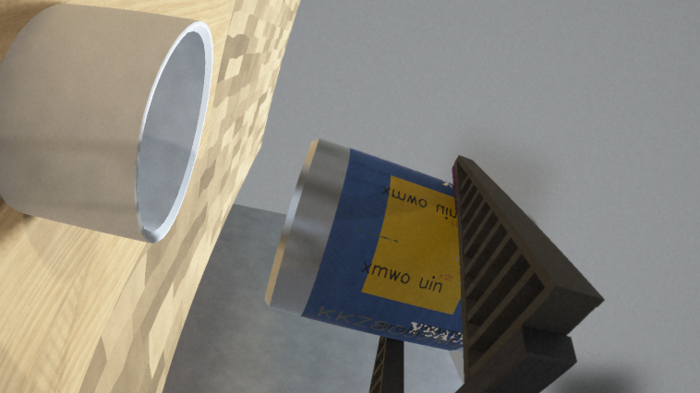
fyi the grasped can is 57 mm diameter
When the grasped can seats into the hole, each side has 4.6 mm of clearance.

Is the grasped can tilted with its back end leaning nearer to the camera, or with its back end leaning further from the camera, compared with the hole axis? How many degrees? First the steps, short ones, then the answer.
If it were straight, the grasped can would be seen about 92° from end-on
It's seen about 89° from end-on
Its back end leans 92 - 89 = 3° nearer to the camera, so its leading end points further from the camera
Answer: 3 degrees nearer
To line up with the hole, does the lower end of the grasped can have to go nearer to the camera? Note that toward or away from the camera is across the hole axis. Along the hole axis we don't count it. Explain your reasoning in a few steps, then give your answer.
Leading end at [286, 220], hole at [178, 132]
Gap along the axis ≈ 42.2 mm
Pushed straight in, it lands at [163, 195]
Its miss has a component of 2.0 px nearer to the camera
Scale that way ≈ 0.79 px/mm
Offset = 2.0 / 0.79 = 2.5 mm
Answer: No
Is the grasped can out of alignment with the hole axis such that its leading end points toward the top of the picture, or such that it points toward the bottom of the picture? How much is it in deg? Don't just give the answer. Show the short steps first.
Leading end at [286, 220]
50 mm back along its center line: [426, 262]
If it were straight, that would be at [428, 248]
The difference has a component of 13.1 px toward the bottom of the picture
At about 2.84 px/mm, that's 13.1 / 2.84 = 4.6 mm
Its back end leans asin(4.6 / 50) = 5° that way, so its leading end points toward the top of the picture
Answer: 5 degrees up
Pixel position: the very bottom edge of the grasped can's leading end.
[265, 296]
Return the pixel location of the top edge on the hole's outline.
[206, 38]
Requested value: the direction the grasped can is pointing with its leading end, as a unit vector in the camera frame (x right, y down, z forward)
[-0.91, -0.28, -0.32]
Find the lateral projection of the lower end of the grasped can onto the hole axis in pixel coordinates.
[299, 158]
